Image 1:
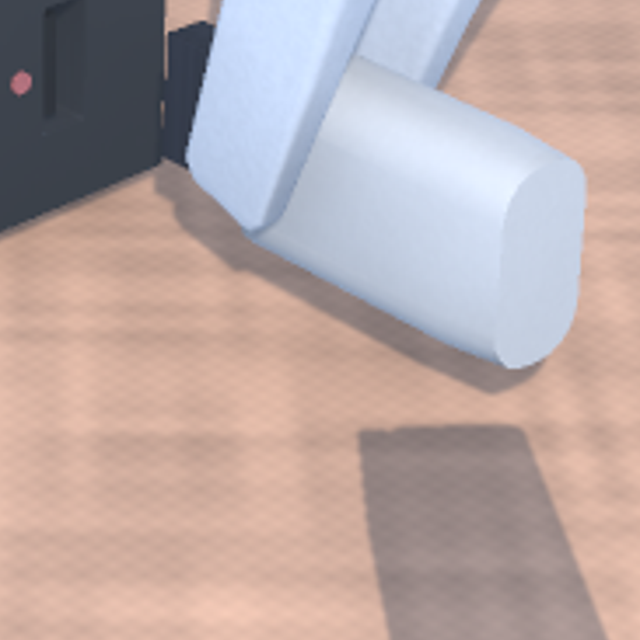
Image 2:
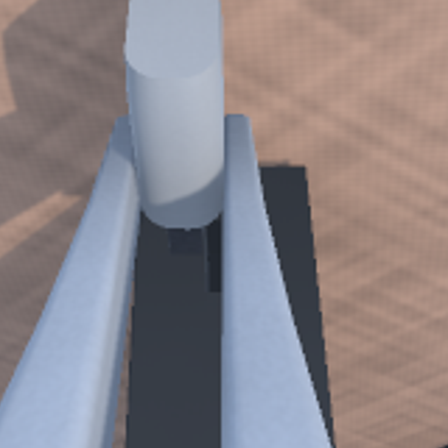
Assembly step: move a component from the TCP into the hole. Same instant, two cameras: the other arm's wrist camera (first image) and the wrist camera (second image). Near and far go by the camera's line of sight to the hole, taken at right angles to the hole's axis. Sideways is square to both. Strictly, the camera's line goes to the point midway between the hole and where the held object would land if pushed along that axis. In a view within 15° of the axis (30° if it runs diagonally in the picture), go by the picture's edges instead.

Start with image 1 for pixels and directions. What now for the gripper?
Shift the component 3 mm toward the bottom of the picture and 4 mm nearer to the camera. Then slide it straight in.

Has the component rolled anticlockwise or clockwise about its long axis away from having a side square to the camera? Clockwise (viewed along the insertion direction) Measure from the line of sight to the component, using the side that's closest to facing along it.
Anticlockwise
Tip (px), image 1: (181, 88)
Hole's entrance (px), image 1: (64, 65)
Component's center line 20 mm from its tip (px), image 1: (348, 170)
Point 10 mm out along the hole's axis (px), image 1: (143, 103)
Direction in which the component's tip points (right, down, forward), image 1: [-0.64, -0.25, 0.73]
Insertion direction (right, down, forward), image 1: [-0.65, -0.24, 0.72]
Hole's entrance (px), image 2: (222, 251)
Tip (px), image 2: (187, 214)
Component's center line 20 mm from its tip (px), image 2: (181, 128)
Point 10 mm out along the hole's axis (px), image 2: (219, 214)
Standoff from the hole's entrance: 10 mm
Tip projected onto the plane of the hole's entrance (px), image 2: (191, 252)
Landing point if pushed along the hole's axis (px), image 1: (101, 49)
